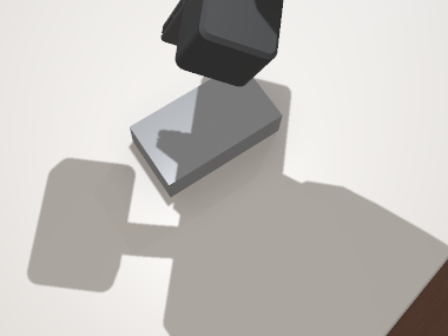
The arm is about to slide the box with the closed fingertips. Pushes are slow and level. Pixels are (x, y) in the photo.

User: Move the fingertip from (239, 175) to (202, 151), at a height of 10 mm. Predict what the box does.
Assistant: It slides, and turns clockwise by about 20° (seen from above).
